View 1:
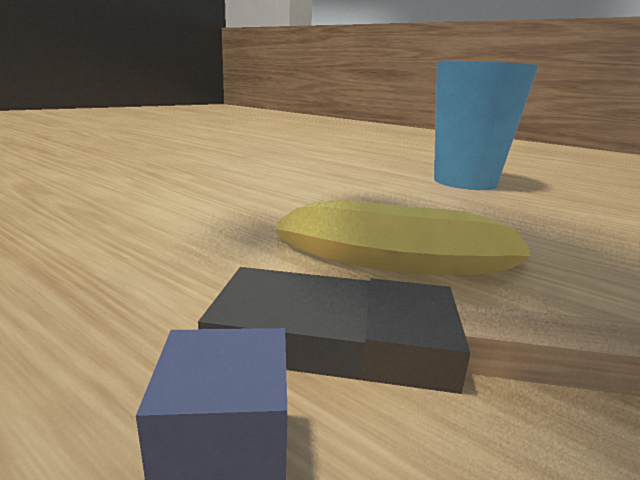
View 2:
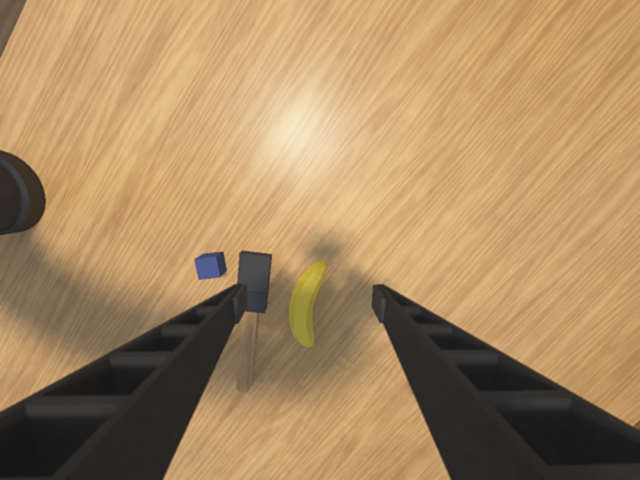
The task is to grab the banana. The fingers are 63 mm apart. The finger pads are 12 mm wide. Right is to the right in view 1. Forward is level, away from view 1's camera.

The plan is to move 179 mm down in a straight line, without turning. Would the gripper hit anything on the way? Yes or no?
Yes
